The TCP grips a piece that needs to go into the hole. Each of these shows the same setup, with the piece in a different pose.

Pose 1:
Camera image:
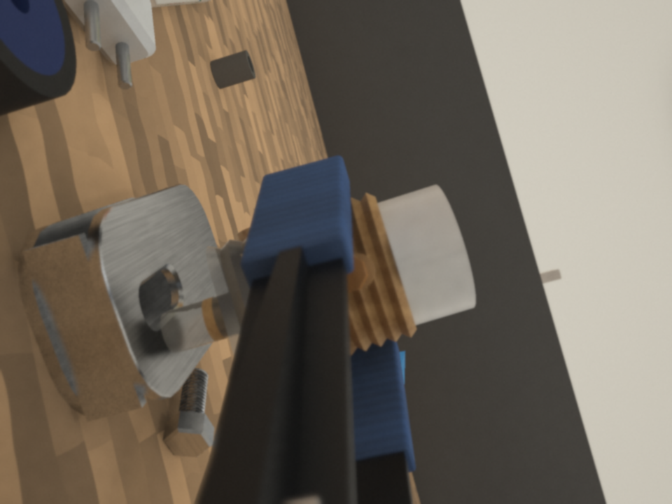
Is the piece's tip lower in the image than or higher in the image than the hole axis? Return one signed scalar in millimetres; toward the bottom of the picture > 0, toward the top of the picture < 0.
9.9
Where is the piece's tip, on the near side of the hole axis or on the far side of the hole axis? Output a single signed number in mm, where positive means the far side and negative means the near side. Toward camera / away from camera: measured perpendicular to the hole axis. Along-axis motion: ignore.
-0.5
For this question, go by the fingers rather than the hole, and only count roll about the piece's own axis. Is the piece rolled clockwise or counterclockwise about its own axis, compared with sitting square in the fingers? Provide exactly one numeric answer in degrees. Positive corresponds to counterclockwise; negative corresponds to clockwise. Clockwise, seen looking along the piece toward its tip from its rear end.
-31.6
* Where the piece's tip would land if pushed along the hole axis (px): [172, 333]

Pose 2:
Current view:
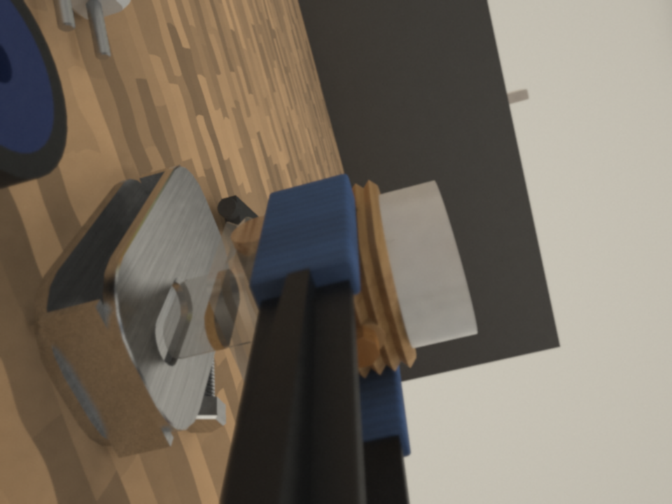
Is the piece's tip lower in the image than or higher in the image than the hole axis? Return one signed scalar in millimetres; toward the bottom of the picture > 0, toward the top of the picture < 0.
0.0
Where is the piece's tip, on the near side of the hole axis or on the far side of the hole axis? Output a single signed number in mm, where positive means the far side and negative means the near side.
0.0
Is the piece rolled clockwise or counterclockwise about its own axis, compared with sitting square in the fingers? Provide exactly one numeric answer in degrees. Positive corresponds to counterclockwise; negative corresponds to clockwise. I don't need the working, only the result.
0.0
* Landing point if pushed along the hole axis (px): [175, 319]
